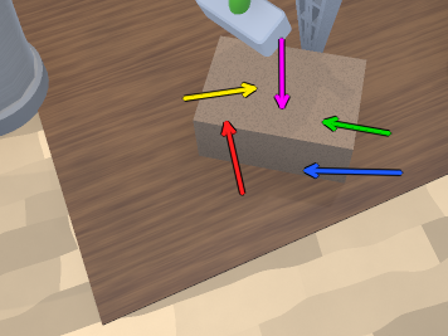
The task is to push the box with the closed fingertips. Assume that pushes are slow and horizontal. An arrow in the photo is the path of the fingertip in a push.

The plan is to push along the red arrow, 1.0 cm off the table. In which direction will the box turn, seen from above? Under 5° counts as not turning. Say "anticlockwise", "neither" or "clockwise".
clockwise
